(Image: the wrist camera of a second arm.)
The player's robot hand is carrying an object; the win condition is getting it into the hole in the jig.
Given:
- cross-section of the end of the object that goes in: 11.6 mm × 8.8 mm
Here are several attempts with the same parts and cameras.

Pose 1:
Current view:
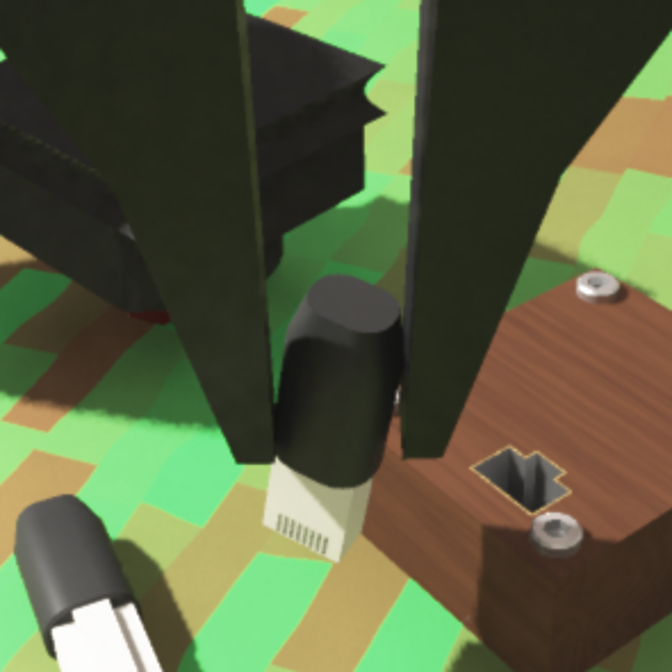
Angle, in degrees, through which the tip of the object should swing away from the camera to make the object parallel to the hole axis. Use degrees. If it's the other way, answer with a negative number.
-5

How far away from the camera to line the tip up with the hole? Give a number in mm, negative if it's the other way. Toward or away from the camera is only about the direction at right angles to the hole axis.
11.5

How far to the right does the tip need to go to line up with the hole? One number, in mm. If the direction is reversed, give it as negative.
28.6

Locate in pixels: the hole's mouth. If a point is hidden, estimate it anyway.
[520, 479]

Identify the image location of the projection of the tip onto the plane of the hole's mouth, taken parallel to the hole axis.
[312, 535]

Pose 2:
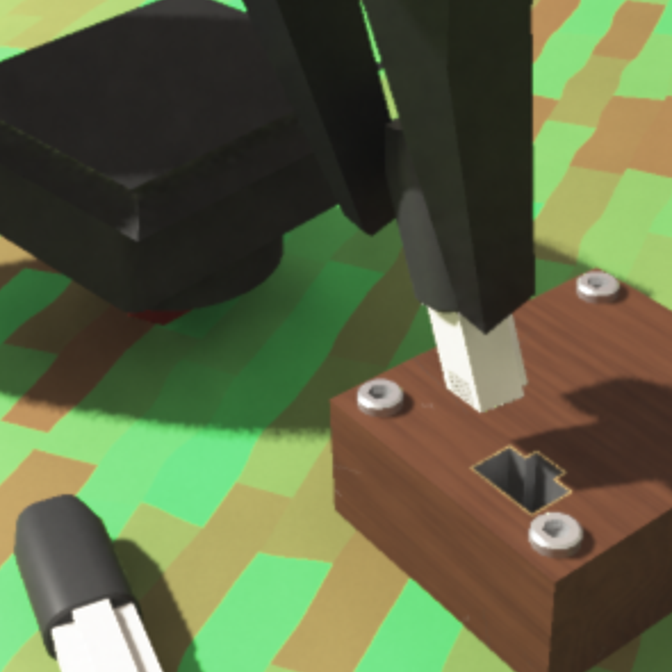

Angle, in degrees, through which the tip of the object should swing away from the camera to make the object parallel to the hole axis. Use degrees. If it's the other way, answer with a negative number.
14

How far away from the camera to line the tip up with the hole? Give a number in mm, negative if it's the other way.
-5.1

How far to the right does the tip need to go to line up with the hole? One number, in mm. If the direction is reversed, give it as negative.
5.4

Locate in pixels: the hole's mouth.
[520, 479]

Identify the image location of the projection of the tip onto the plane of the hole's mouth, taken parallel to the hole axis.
[483, 453]

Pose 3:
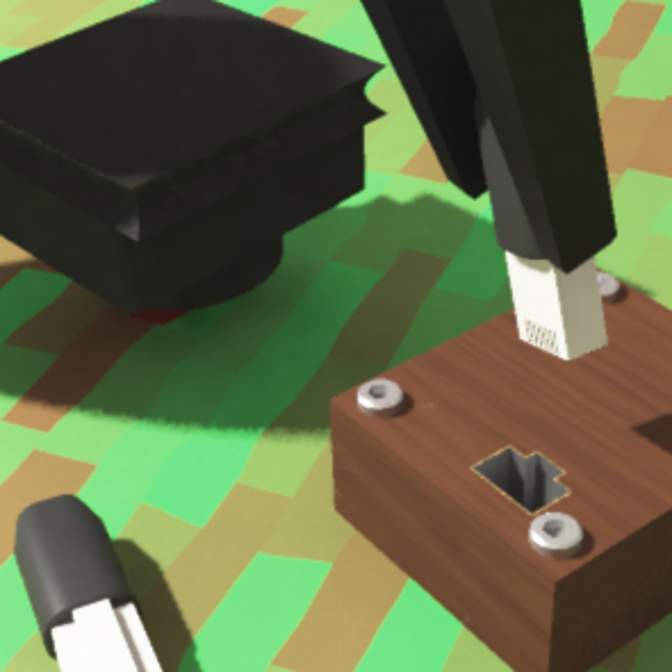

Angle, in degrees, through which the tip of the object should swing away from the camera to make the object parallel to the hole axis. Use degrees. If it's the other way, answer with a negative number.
12

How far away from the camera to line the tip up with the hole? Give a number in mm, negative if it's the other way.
-10.1

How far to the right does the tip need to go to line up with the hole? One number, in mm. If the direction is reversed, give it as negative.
-4.8

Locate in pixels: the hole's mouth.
[520, 479]

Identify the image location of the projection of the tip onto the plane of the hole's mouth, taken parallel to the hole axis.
[556, 436]

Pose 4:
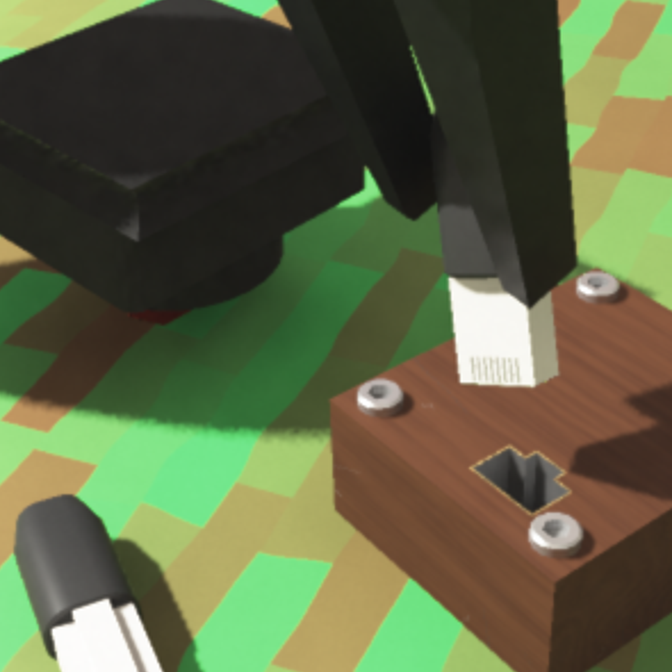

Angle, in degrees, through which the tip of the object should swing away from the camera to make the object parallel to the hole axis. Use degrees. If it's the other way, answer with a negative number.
25

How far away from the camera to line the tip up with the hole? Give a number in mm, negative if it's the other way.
-2.7

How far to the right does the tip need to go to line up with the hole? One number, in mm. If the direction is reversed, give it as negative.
2.2

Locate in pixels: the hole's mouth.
[520, 479]

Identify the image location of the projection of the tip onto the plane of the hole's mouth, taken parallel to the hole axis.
[505, 466]

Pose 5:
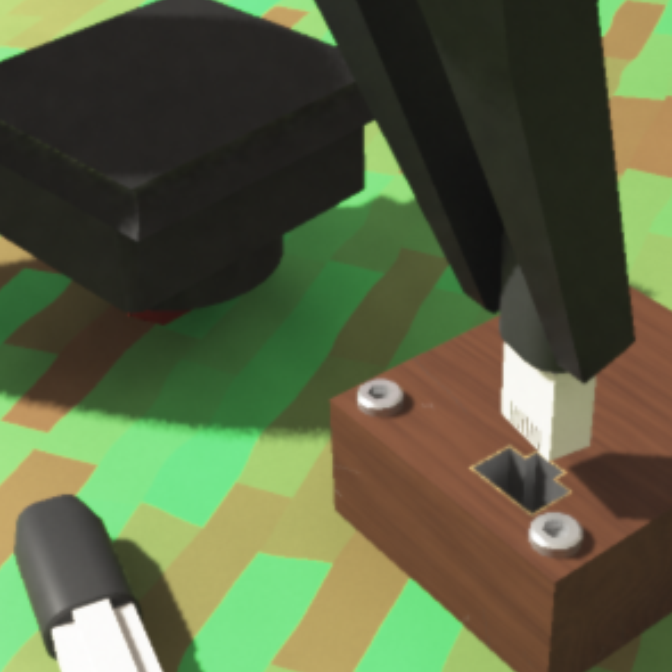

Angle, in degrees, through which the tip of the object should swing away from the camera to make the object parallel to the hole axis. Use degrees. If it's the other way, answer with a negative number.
0

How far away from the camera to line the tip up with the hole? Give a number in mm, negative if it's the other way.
-0.6

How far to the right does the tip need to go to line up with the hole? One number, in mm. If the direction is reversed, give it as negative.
-3.0

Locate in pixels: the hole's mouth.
[520, 479]

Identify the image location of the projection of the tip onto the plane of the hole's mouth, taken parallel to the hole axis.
[541, 478]

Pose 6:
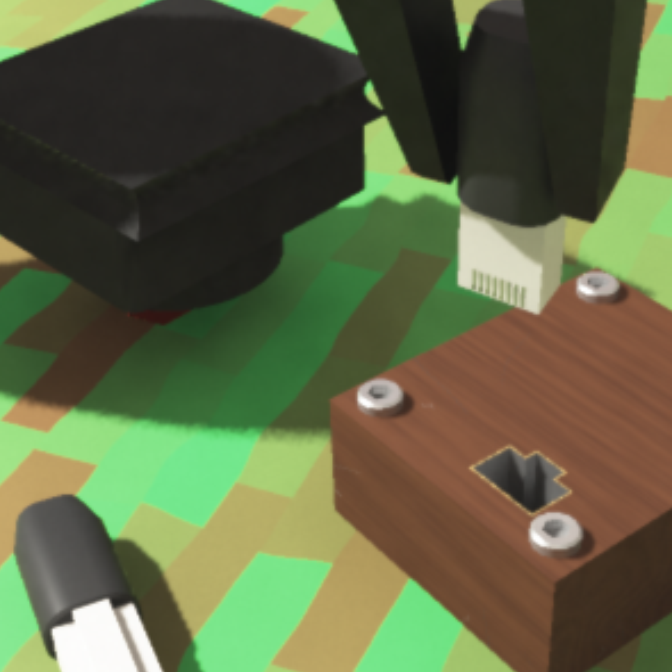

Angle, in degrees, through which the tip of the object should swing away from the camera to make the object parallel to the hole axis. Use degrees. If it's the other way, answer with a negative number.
-8

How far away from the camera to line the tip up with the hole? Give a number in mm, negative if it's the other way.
-4.3

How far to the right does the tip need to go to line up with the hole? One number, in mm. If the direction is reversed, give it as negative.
2.8

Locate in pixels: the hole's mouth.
[520, 479]

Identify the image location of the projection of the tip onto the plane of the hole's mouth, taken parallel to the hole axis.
[501, 458]
